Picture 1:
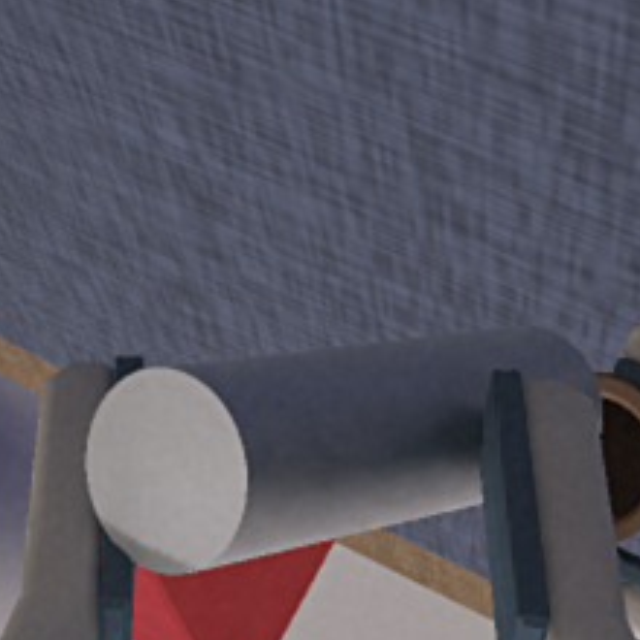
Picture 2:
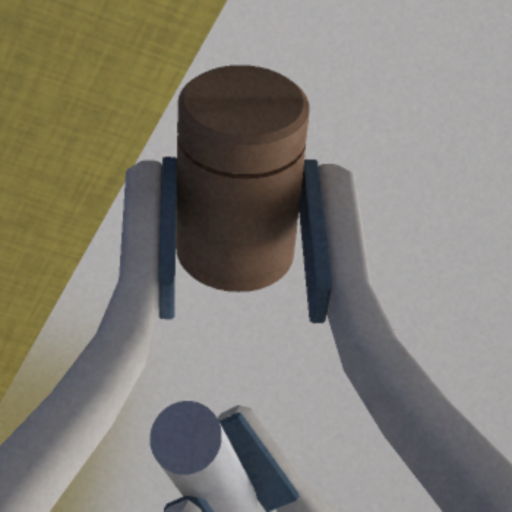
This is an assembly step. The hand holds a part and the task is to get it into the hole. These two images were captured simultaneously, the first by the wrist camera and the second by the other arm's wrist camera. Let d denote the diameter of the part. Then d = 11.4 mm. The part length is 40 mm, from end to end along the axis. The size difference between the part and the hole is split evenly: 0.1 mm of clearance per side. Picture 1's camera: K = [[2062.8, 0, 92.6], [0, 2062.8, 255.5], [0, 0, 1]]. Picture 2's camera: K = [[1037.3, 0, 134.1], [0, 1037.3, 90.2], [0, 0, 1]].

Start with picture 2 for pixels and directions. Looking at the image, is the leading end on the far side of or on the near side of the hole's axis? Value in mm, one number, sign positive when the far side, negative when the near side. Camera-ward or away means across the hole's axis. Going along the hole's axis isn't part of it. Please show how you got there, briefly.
Leading end at (185, 437), hole at (234, 248)
Gap along the axis ≈ 42.6 mm
Pushed straight in, it lands at (190, 237)
Its miss has a component of 8.6 px to the far side
Scale that way ≈ 5.42 px/mm
Offset = 8.6 / 5.42 = 1.6 mm
Answer: 1.6

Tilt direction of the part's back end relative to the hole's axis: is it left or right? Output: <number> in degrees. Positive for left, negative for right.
-11

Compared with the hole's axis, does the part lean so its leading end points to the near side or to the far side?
Near side

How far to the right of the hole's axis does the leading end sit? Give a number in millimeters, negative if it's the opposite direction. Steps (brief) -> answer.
Leading end at (185, 437), hole at (234, 248)
Gap along the axis ≈ 42.6 mm
Pushed straight in, it lands at (190, 237)
Its miss has a component of 44.7 px left
Scale that way ≈ 7.72 px/mm
Offset = 44.7 / 7.72 = 5.8 mm
Answer: -5.8
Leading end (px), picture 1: (527, 407)
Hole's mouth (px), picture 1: (587, 460)
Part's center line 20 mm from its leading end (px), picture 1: (367, 435)
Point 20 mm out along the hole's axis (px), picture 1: (560, 473)
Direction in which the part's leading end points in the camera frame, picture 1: [0.66, -0.03, 0.75]
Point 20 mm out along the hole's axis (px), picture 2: (228, 350)
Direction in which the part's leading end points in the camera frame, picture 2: [-0.23, -0.57, -0.79]
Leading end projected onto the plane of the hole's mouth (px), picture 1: (593, 393)

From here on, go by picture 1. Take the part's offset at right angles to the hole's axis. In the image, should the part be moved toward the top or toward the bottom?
Bottom

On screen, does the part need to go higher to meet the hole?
No
